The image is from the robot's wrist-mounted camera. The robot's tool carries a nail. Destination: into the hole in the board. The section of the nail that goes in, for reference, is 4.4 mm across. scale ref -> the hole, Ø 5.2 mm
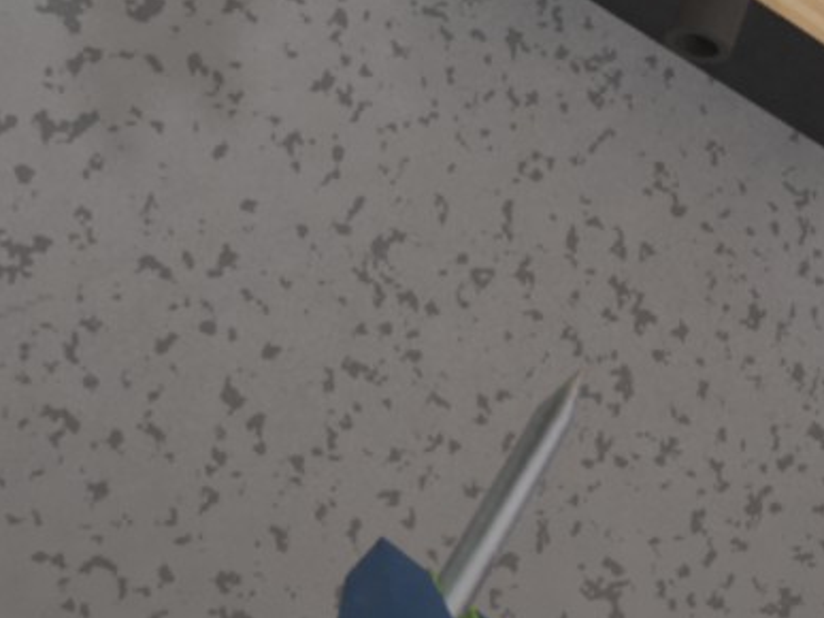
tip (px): (581, 371)
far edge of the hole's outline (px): (693, 55)
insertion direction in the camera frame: [0.37, -0.91, 0.19]
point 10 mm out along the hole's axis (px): (668, 122)
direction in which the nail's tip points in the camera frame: [0.53, -0.76, 0.38]
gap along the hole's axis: 40.9 mm
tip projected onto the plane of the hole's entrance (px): (701, 43)

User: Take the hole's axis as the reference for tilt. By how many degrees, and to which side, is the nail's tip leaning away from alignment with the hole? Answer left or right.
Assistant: 8.7 degrees, right

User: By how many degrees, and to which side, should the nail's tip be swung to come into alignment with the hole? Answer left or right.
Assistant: 8.7 degrees, left

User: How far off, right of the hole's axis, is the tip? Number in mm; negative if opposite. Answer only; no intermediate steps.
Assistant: +0.4

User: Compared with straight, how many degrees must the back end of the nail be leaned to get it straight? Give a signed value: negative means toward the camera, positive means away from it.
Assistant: +14.2°
